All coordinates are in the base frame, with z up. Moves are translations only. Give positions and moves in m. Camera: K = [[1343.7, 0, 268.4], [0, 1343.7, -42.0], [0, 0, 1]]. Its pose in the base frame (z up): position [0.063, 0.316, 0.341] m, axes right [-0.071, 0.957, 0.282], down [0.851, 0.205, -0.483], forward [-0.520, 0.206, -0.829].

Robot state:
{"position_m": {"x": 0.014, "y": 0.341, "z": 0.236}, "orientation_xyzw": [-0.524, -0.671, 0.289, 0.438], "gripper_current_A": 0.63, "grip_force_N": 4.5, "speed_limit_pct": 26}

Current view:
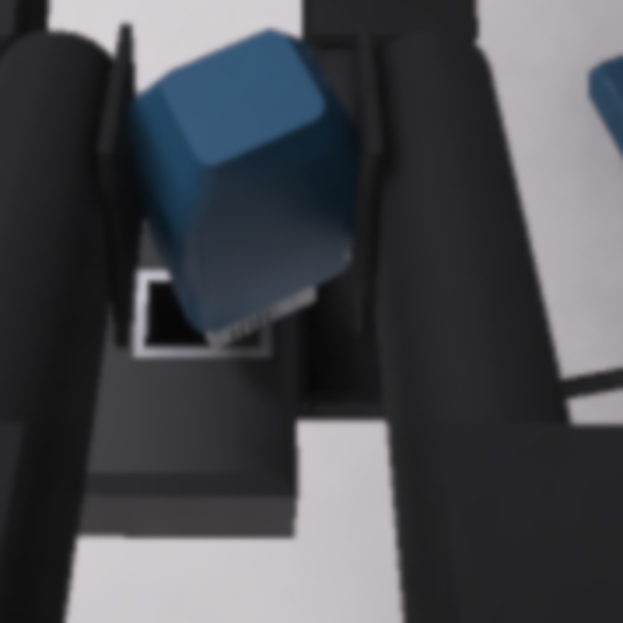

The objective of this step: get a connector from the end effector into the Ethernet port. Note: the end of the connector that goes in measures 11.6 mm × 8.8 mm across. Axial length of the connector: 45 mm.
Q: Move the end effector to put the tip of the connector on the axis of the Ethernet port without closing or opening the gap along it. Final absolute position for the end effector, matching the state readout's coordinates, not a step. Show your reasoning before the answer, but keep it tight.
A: Now at {"x": 0.014, "y": 0.341, "z": 0.236}
Move by {"x": 0.001, "y": -0.005, "z": -0.001}
x: 0.014 + 0.001 = 0.015
y: 0.341 - 0.005 = 0.336
z: 0.236 - 0.001 = 0.235
Answer: {"x": 0.015, "y": 0.336, "z": 0.235}
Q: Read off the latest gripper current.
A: 0.63 A
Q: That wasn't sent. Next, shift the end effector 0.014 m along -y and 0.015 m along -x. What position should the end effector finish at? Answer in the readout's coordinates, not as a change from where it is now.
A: {"x": -0.001, "y": 0.327, "z": 0.236}
